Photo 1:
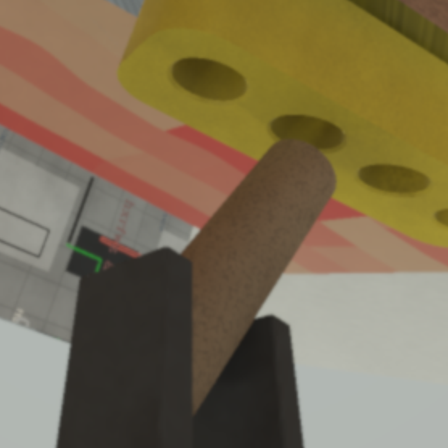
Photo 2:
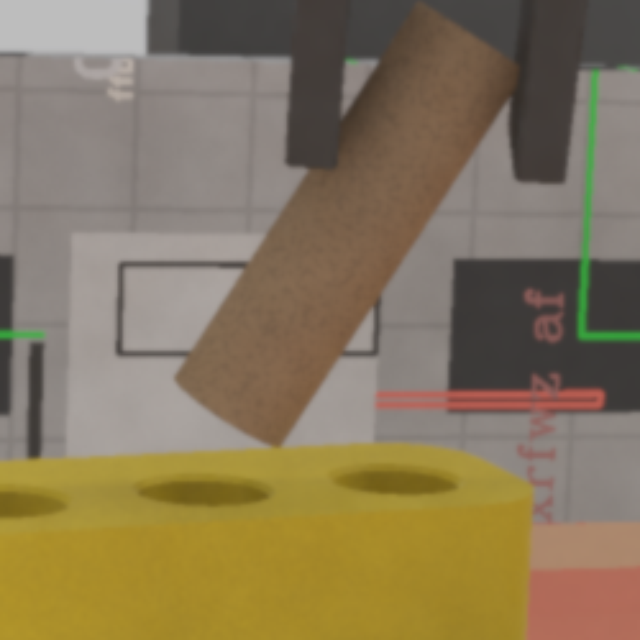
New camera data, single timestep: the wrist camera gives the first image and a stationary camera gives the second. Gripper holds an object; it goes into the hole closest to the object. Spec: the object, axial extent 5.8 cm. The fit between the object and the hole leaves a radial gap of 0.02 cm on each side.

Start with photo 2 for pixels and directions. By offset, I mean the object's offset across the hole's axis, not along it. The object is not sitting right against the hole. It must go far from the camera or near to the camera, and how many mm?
Far from the camera, by 1.9 mm.
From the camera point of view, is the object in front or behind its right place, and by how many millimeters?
In front, 1.9 mm
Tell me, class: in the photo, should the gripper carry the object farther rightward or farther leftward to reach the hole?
It should carry it farther leftward.
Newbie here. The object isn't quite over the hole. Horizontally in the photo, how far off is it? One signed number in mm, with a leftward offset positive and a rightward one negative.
-2.8 mm
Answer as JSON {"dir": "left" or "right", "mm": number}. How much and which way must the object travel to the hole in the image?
{"dir": "left", "mm": 2.8}
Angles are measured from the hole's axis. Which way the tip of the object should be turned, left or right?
It should be turned to the right.
